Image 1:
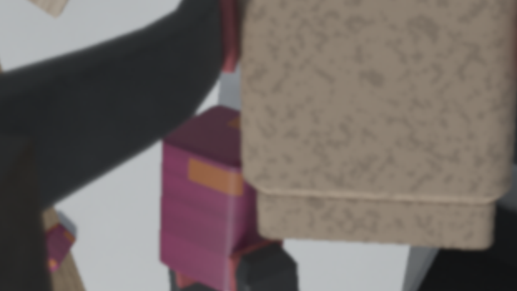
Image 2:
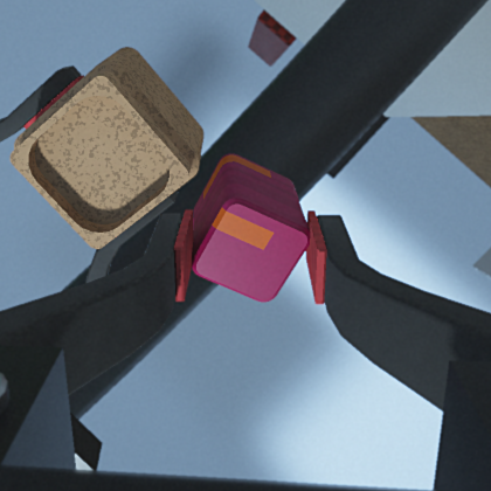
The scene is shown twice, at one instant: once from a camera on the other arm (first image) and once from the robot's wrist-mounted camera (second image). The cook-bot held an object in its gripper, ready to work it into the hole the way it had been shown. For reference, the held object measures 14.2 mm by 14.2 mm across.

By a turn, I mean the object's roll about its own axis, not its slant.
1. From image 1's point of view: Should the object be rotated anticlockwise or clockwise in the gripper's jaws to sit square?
clockwise
